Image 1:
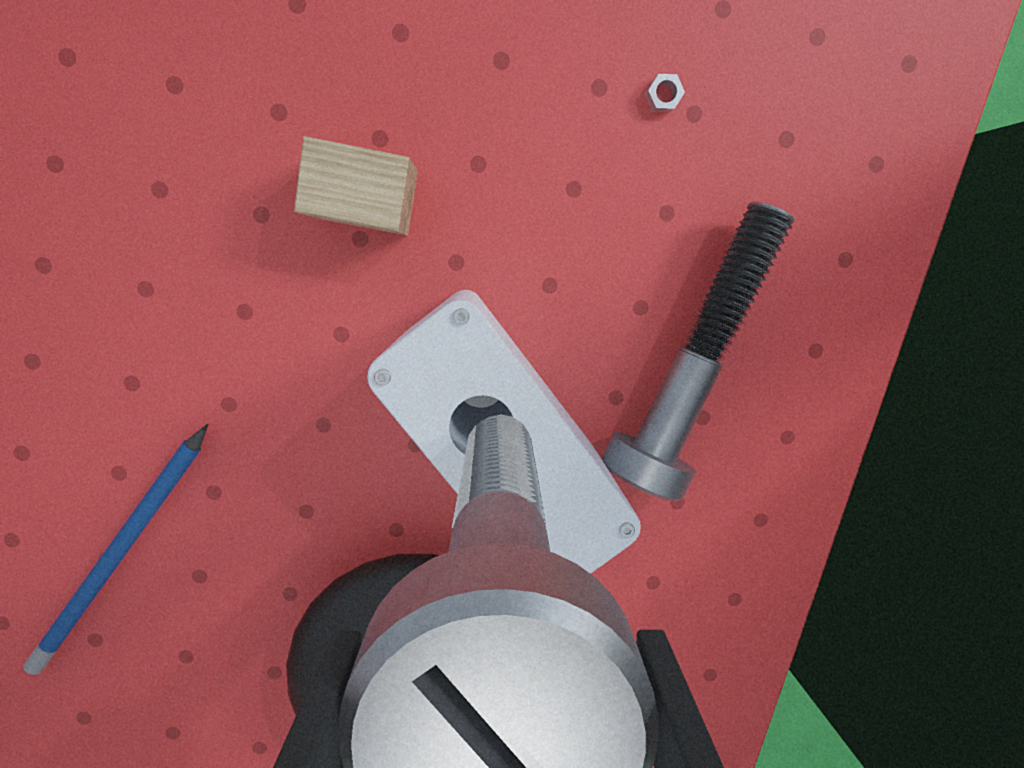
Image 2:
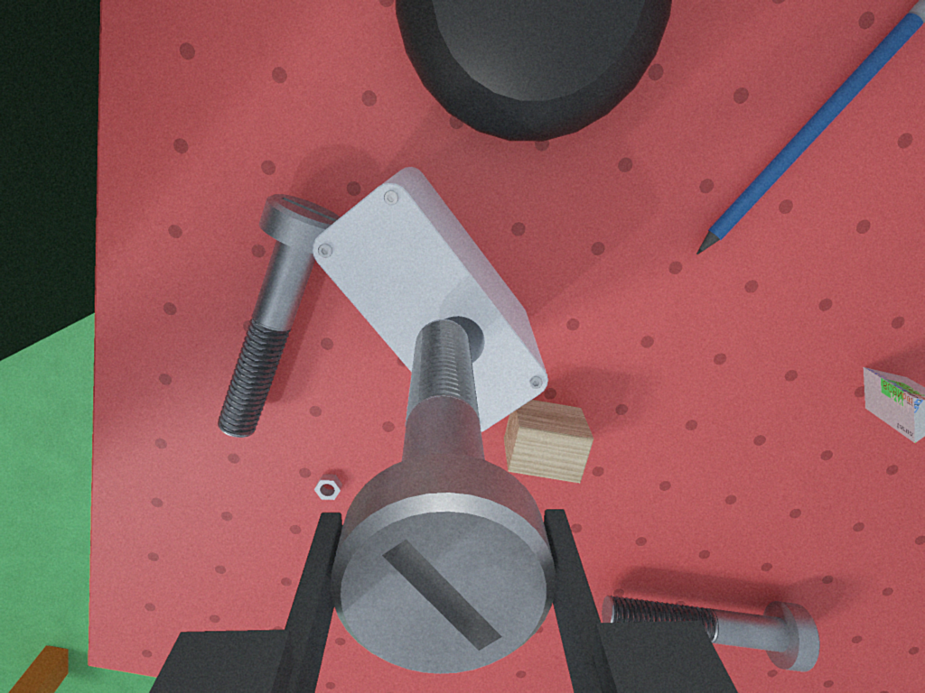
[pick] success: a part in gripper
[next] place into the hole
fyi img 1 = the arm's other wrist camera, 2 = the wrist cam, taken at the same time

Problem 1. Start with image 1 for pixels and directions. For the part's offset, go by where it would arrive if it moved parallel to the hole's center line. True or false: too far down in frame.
True

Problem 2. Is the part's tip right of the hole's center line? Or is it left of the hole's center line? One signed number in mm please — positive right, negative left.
5

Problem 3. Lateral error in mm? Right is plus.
5 mm

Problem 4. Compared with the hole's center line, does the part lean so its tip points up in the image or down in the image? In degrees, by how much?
Up, 1°

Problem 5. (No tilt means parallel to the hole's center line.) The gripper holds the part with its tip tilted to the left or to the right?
The tip is tilted to the right.
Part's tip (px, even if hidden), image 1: [499, 445]
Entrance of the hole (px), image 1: [482, 427]
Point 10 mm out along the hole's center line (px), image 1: [482, 435]
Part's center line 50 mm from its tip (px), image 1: [499, 508]
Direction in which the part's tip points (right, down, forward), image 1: [-0.02, -0.19, 0.98]
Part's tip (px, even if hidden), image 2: [442, 344]
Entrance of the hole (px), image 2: [457, 342]
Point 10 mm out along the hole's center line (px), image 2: [457, 351]
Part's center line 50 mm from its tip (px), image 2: [443, 404]
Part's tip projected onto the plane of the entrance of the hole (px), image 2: [443, 334]
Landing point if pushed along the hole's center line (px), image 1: [498, 436]

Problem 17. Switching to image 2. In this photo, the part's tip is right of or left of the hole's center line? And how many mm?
Left, 5 mm
